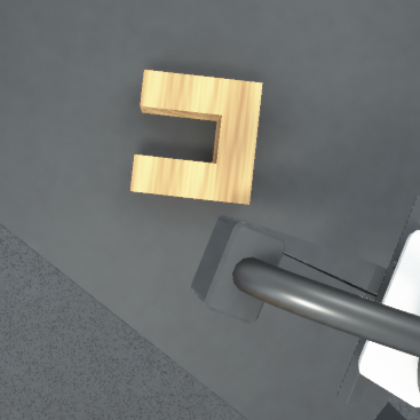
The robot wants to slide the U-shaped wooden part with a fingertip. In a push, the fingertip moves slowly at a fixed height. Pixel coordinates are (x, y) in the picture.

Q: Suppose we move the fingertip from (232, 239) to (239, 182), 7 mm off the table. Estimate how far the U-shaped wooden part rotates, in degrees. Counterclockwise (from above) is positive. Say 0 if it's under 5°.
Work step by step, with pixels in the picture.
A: In the picture, it goes mostly up.
The center of mass is at (201, 139).
The push's line passes right of the center of mass.
Pushing up, right of the center of mass, turns it counterclockwise.
Answer: 13
